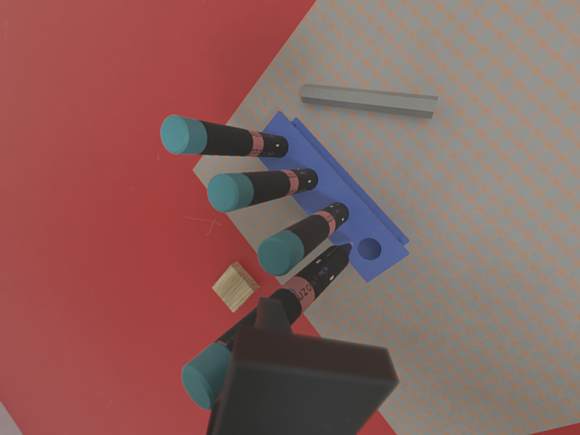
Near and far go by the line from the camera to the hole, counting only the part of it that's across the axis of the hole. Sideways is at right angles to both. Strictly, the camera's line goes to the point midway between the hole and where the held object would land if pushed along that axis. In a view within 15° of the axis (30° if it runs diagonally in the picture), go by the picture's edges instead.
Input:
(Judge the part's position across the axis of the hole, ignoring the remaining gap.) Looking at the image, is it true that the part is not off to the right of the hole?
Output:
Yes
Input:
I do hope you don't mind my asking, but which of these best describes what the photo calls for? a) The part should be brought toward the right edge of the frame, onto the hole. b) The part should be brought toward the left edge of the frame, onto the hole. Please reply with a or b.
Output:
a
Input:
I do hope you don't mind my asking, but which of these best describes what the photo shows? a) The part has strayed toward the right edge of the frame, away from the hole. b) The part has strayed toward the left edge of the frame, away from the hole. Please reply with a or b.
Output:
b
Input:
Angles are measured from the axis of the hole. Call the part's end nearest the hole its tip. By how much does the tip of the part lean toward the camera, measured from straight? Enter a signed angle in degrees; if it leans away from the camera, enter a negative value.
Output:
9.9°
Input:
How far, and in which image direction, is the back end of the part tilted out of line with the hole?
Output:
6.1° to the left
